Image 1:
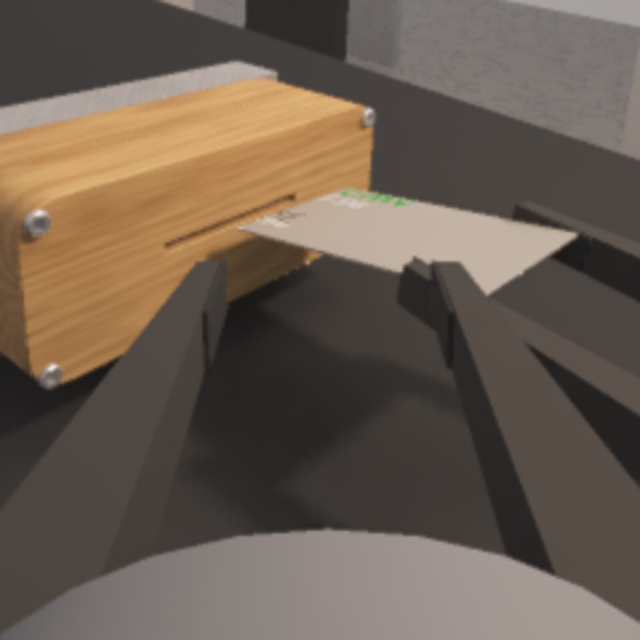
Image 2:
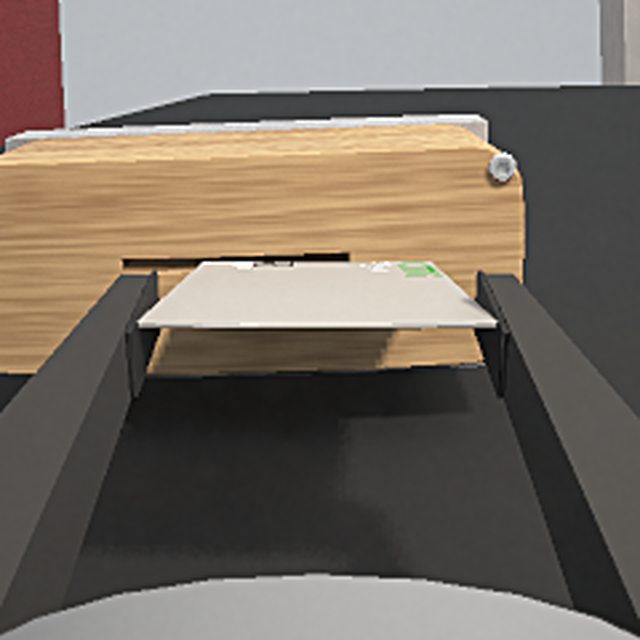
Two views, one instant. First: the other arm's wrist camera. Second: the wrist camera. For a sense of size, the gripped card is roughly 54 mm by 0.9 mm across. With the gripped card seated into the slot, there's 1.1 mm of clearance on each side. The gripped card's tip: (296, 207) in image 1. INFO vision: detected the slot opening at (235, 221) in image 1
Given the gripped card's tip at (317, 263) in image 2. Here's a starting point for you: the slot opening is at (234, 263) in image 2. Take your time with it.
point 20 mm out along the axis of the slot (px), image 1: (280, 241)
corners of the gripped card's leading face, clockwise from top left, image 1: (239, 226), (344, 188), (344, 190), (240, 229)
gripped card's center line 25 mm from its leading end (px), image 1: (354, 220)
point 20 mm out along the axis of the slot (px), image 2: (226, 285)
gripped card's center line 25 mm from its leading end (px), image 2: (317, 276)
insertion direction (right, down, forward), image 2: [0.00, -0.11, 0.99]
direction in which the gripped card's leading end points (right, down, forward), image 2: [0.00, 0.03, 1.00]
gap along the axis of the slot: 7.7 mm
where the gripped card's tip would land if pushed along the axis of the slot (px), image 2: (317, 256)
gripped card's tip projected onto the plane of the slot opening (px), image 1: (279, 200)

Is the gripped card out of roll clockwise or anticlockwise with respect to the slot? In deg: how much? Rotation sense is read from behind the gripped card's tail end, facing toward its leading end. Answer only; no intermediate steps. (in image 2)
2° clockwise

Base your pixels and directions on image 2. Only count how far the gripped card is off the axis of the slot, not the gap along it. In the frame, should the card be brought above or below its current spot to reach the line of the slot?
Below

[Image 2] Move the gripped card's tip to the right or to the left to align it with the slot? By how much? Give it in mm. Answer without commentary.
20.3 mm left

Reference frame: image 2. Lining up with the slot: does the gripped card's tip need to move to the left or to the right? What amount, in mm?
20.3 mm left

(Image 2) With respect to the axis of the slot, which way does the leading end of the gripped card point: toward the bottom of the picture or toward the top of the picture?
down

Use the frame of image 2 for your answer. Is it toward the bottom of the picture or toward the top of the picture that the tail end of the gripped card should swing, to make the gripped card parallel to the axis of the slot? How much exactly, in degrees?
8° down
